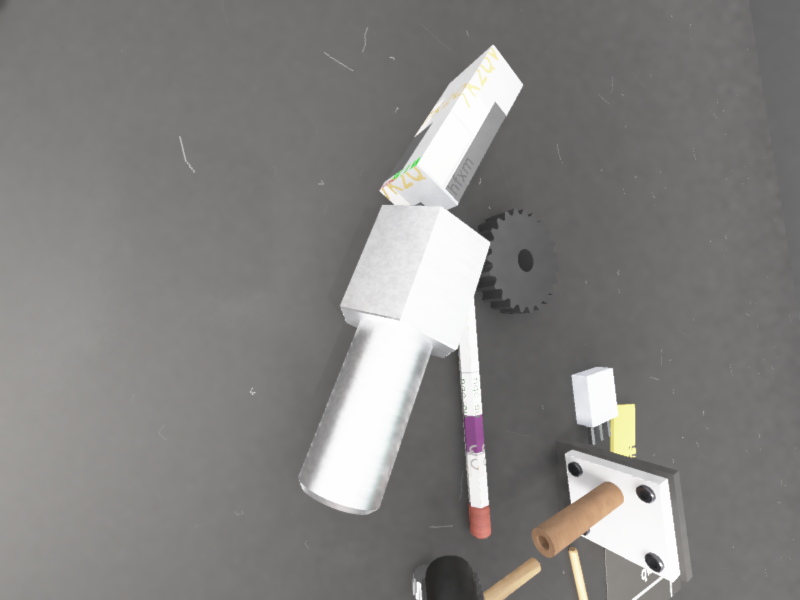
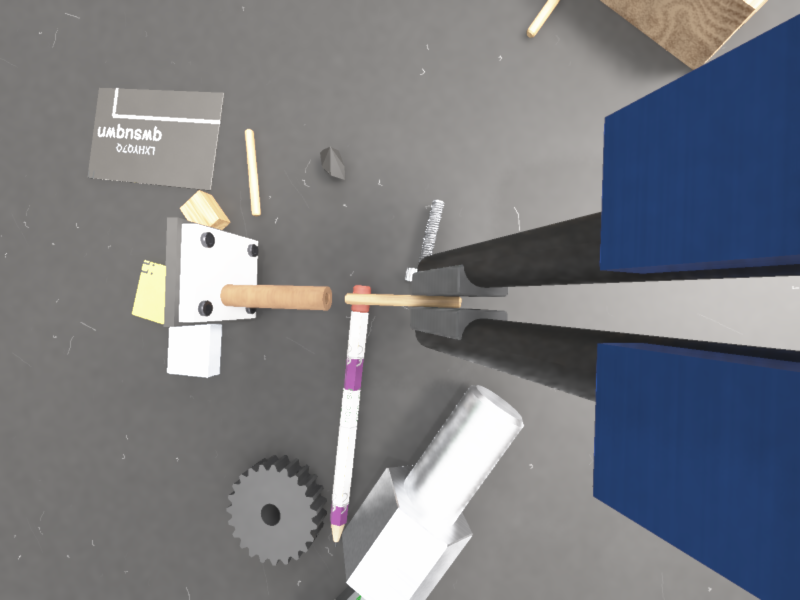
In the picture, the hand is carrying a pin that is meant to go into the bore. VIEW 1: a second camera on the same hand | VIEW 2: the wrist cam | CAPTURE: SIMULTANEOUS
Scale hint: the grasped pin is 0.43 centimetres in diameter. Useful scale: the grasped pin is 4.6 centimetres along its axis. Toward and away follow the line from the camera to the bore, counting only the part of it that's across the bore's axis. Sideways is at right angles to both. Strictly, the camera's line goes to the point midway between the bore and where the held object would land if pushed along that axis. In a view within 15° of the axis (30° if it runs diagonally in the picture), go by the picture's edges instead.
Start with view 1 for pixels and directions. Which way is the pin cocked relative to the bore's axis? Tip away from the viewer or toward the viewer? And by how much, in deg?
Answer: 0°
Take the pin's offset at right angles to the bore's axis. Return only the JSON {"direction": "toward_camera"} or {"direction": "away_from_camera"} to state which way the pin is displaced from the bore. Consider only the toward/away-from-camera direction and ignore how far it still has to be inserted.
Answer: {"direction": "toward_camera"}
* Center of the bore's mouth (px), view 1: (542, 542)
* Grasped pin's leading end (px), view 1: (536, 563)
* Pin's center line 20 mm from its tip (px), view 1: (496, 594)
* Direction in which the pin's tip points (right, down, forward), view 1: [0.84, -0.11, 0.52]
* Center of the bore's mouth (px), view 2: (327, 298)
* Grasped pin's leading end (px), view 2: (346, 298)
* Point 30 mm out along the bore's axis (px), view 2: (396, 300)
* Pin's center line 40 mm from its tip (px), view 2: (445, 301)
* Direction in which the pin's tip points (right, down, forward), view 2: [-0.98, -0.03, 0.20]
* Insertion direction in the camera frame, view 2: [-0.98, -0.03, 0.20]
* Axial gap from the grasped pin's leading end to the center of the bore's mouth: 10.2 mm
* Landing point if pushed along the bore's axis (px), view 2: (322, 297)
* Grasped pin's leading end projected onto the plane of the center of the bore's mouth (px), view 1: (554, 550)
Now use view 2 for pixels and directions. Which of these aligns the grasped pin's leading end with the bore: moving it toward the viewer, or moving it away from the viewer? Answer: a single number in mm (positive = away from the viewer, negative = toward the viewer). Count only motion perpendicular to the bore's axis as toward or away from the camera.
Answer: 5.1
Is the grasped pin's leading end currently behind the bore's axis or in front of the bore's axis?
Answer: In front
